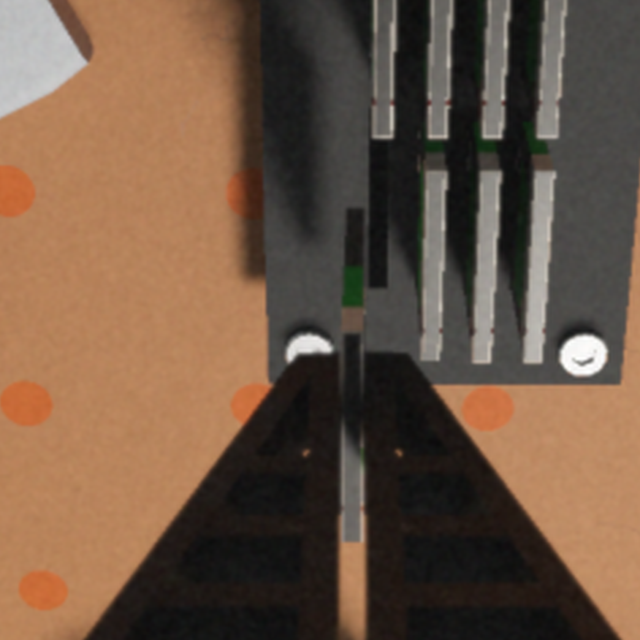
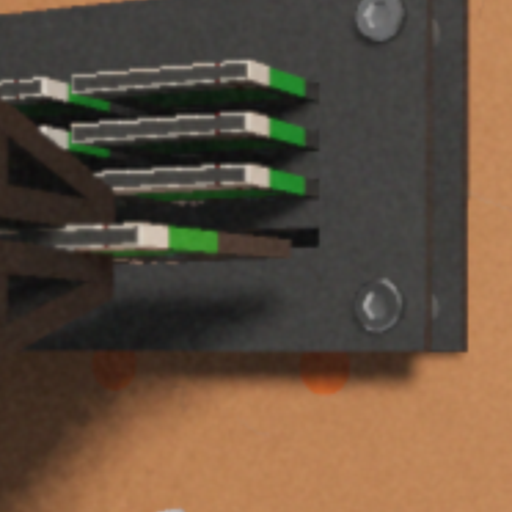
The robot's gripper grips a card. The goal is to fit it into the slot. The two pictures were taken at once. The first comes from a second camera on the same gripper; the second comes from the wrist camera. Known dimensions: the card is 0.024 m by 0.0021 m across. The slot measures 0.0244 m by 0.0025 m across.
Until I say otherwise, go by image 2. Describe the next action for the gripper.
Swing the card's back end 2° nearer to the camera, pivoting on its leading end. Move the card 2.1 mm toward the top of the picture and 5.4 mm further from the camera. Then push it straight in.
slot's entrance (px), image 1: (378, 200)
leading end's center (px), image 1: (355, 303)
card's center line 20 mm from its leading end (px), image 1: (353, 384)
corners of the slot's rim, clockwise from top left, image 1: (369, 106), (390, 107), (387, 289), (367, 289)
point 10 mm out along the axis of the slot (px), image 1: (379, 234)
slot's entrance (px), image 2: (231, 239)
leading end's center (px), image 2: (200, 252)
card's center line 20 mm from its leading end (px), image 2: (105, 244)
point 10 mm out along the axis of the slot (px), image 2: (194, 234)
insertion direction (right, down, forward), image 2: [0.47, 0.00, 0.88]
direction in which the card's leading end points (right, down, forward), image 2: [0.50, -0.01, 0.86]
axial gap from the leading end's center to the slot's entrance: 17.9 mm
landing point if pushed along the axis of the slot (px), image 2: (267, 261)
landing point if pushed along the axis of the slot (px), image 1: (355, 237)
